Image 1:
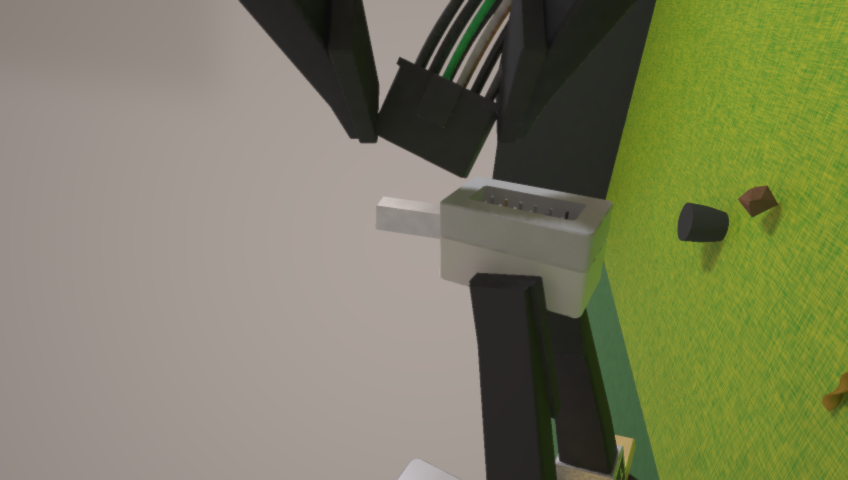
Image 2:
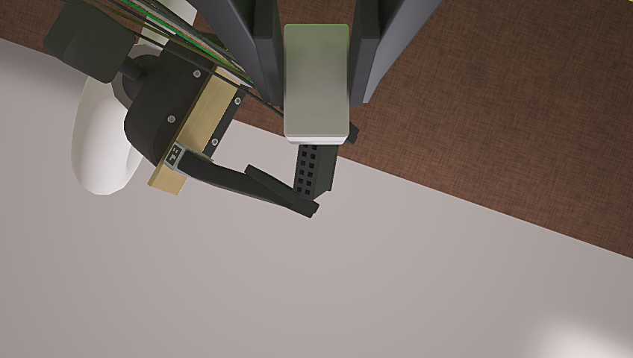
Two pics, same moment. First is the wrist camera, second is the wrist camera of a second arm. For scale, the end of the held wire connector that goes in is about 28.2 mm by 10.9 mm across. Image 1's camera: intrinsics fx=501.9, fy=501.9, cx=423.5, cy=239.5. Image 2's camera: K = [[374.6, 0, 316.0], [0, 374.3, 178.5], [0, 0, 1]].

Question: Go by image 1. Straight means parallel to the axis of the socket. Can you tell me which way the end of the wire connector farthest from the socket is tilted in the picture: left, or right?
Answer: Right
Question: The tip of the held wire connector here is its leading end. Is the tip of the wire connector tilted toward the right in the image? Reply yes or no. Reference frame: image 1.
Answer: no
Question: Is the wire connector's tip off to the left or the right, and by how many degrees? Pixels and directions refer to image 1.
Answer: The left, 25°
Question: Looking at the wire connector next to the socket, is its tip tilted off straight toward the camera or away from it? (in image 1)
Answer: Its tip is tilted off toward the camera.
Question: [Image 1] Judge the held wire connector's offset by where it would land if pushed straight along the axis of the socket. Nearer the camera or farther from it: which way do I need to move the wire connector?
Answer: Nearer the camera.
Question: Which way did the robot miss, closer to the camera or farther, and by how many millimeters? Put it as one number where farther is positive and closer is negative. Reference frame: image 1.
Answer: +8.7 mm
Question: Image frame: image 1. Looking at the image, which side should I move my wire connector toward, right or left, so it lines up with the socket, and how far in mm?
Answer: Right, 29.1 mm
